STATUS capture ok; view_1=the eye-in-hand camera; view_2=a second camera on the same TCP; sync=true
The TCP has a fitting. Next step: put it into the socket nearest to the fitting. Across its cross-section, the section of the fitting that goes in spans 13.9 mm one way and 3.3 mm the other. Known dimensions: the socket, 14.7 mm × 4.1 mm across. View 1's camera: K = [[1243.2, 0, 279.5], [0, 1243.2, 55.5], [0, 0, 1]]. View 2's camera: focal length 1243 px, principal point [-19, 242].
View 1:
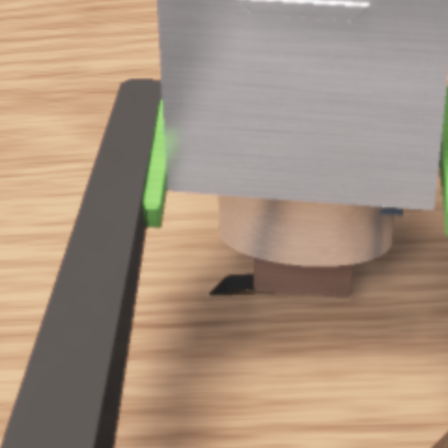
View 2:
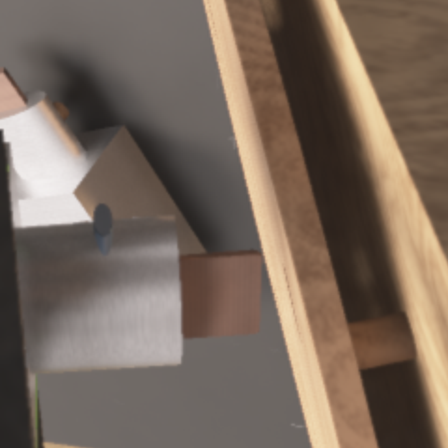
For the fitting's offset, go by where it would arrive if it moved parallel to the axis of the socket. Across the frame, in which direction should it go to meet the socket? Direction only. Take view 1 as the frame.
left
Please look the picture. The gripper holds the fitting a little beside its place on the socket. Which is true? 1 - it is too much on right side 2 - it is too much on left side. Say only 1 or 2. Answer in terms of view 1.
1
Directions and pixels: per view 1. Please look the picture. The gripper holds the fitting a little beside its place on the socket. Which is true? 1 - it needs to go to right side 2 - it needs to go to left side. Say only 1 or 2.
2
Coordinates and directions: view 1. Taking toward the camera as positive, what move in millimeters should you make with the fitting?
-6.3 mm
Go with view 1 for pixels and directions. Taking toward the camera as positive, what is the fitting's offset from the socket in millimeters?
6.3 mm
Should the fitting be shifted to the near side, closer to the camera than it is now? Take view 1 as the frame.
No
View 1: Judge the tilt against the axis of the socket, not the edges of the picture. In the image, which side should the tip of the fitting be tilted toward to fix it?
Right
